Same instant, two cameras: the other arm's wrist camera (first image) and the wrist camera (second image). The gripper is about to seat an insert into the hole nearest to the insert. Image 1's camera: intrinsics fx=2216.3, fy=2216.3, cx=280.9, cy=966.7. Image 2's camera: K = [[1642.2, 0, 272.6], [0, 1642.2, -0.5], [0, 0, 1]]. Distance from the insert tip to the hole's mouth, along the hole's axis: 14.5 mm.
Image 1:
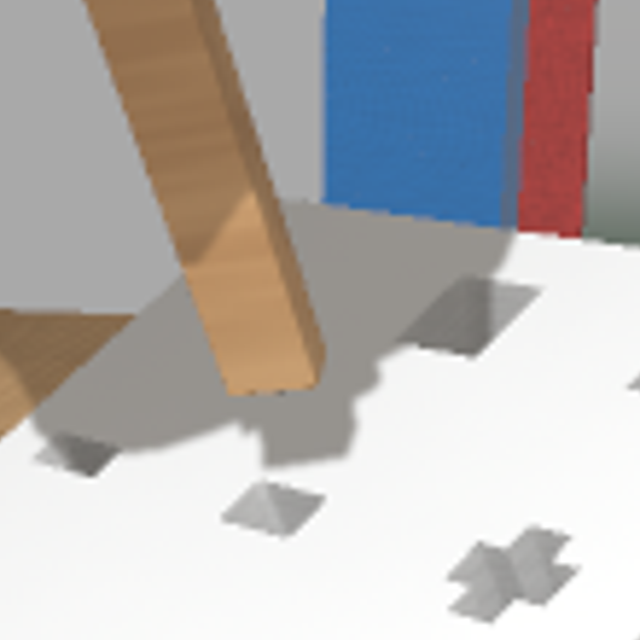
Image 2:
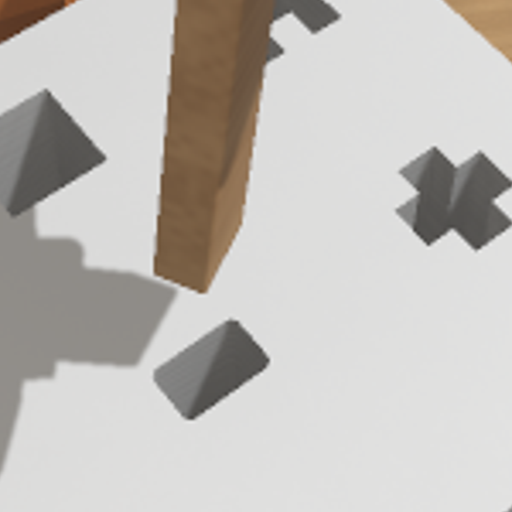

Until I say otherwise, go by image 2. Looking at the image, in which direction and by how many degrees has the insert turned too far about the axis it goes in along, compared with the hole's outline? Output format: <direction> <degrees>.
counterclockwise 30

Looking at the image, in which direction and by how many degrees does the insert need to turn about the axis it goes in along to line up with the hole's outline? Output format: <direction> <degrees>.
clockwise 30

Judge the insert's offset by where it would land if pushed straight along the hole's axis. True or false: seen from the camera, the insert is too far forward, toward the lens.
False

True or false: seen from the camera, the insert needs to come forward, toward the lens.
True

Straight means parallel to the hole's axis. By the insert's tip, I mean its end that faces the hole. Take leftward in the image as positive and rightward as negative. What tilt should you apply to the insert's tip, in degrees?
-5°

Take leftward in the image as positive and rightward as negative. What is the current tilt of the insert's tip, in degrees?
5°

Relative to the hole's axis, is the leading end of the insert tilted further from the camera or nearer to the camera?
nearer

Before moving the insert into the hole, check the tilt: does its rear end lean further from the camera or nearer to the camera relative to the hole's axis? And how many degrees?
further, 4°
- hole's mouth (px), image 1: [272, 508]
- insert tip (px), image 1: [278, 376]
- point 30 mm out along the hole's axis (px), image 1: [170, 288]
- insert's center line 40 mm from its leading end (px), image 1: [165, 47]
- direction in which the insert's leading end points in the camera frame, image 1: [0.27, 0.60, 0.75]
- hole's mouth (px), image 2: [211, 368]
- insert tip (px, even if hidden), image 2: [198, 249]
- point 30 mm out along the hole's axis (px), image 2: [208, 225]
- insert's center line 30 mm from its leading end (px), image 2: [219, 63]
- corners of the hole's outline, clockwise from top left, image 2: [148, 374], [233, 315], [273, 362], [188, 423]
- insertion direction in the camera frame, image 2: [-0.02, 0.64, 0.77]
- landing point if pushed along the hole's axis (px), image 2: [199, 315]
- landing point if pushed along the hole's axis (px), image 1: [323, 480]
